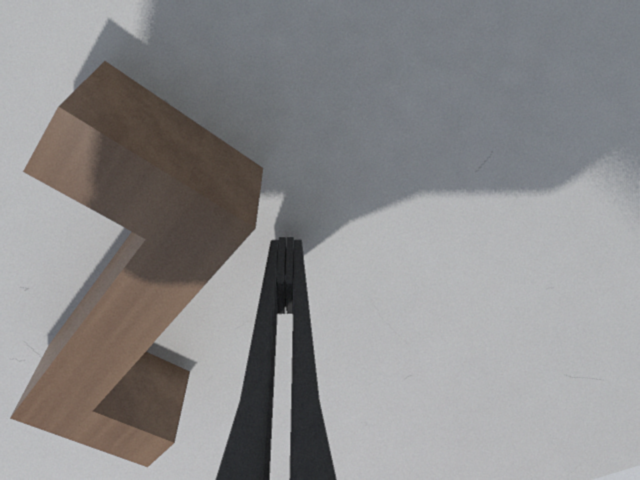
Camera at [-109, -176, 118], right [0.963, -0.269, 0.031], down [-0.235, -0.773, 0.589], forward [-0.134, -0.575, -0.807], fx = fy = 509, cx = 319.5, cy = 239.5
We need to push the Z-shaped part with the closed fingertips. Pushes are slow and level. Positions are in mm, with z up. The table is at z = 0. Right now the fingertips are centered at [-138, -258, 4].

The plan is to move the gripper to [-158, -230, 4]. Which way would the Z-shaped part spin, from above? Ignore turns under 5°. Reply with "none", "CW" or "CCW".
CCW
